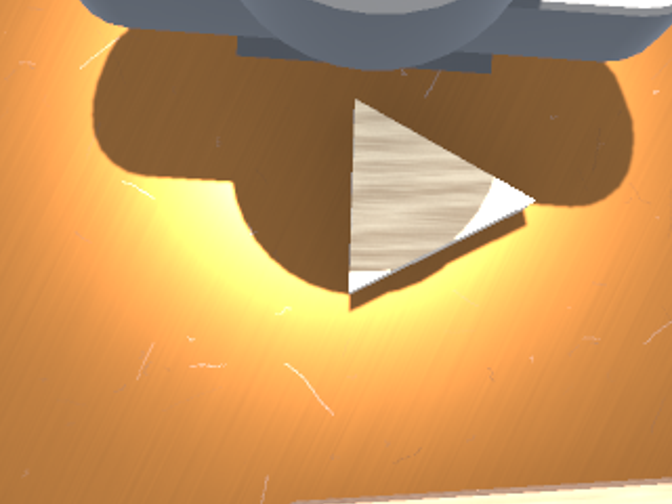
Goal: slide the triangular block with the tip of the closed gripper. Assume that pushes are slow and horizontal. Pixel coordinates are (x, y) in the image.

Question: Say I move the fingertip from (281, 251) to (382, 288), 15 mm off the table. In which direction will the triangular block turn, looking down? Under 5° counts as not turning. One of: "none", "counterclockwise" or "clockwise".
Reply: counterclockwise

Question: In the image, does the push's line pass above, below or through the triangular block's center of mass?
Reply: Below it

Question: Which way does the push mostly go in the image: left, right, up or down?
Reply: right
